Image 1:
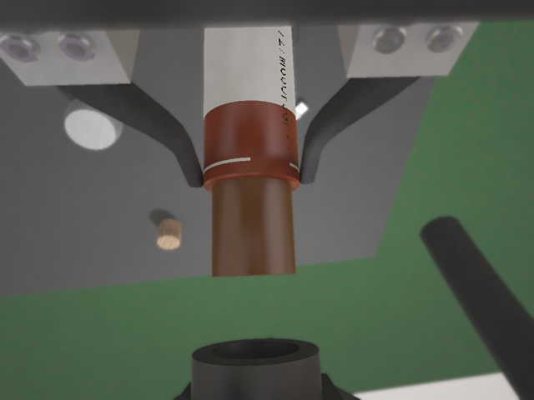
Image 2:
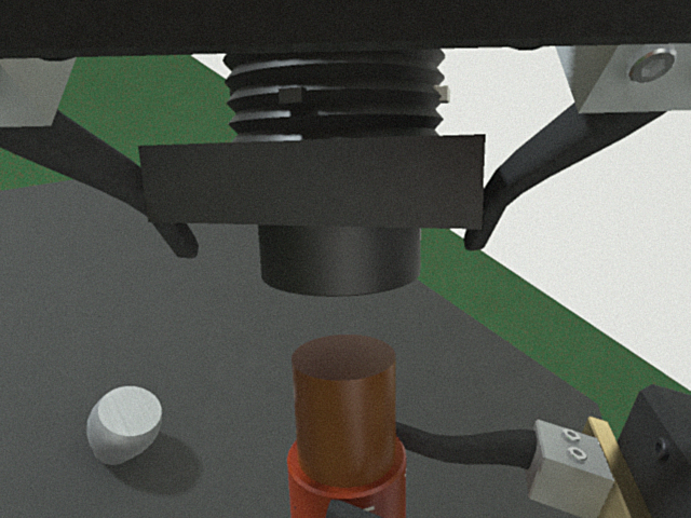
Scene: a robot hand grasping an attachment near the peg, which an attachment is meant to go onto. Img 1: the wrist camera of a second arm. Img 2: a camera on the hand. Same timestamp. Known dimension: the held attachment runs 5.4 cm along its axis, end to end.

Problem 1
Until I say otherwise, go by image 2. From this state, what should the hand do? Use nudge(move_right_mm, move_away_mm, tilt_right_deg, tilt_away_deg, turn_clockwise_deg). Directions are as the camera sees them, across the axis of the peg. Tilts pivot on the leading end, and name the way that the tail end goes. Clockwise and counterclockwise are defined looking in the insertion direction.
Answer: nudge(0.0, 0.0, 0, 0, 0)
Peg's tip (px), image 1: (254, 275)
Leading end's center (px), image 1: (256, 348)
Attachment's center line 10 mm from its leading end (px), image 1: (257, 389)
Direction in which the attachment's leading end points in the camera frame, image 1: [-0.04, -0.98, 0.21]
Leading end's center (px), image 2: (341, 272)
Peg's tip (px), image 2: (343, 354)
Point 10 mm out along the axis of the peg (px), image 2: (342, 312)
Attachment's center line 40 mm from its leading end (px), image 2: (335, 72)
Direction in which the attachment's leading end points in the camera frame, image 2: [0.02, 0.97, 0.24]
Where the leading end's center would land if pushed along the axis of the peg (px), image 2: (343, 354)
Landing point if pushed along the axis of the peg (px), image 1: (254, 275)
